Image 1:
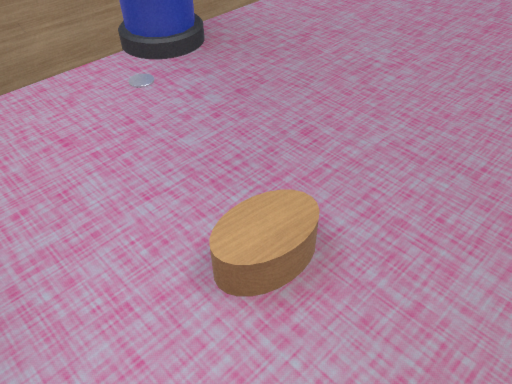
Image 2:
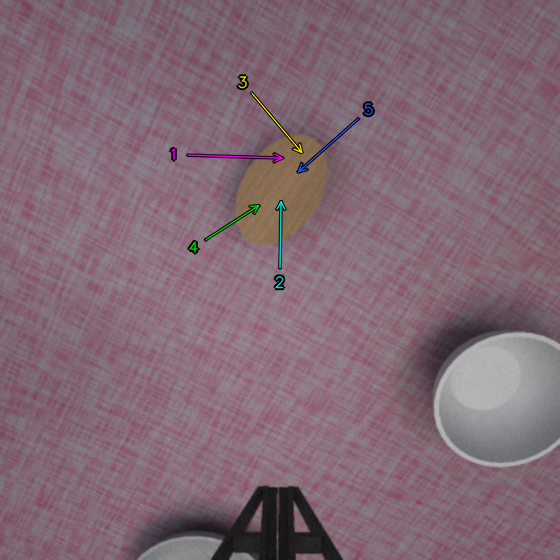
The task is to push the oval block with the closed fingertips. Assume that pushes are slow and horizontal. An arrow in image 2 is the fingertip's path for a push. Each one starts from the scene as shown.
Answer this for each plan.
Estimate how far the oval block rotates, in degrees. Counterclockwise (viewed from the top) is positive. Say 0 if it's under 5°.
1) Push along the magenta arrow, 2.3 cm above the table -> -28
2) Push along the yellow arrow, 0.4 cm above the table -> -17
